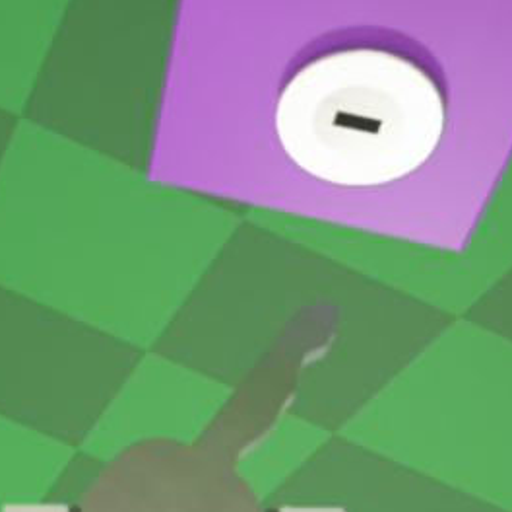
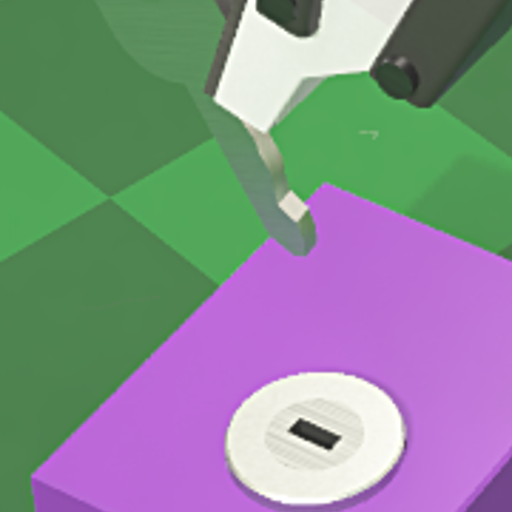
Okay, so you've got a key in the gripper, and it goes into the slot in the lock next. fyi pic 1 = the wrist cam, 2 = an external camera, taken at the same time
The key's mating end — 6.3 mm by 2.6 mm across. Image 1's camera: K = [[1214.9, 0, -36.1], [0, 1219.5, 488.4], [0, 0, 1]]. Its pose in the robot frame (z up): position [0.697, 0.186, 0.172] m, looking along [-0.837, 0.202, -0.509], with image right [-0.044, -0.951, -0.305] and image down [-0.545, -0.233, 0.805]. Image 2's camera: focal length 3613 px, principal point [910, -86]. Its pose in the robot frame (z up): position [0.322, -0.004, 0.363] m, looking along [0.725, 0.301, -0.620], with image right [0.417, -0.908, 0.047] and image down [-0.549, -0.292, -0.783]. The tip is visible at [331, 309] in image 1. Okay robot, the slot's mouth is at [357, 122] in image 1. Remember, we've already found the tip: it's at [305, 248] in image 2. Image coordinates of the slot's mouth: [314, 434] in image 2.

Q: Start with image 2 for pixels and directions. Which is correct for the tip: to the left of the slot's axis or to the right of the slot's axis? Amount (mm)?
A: Right, 0.7 mm

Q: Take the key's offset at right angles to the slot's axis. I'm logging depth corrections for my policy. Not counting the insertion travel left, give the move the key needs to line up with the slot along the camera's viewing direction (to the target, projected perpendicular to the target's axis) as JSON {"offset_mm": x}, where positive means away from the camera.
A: {"offset_mm": 2.0}

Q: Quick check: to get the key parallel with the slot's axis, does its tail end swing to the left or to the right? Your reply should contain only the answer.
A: Right

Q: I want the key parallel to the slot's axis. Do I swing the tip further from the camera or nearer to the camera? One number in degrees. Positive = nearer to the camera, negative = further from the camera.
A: -8

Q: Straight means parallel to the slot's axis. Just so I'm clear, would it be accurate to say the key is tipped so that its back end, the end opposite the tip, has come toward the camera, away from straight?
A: No
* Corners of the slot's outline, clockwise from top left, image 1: [336, 109], [384, 119], [378, 135], [331, 125]
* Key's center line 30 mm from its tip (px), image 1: [197, 483]
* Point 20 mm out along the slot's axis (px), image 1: [335, 223]
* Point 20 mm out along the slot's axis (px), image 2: [305, 320]
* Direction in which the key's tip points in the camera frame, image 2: [0.31, 0.78, 0.54]
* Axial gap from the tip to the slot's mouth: 33.7 mm
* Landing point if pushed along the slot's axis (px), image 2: [321, 445]
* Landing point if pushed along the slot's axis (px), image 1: [367, 131]
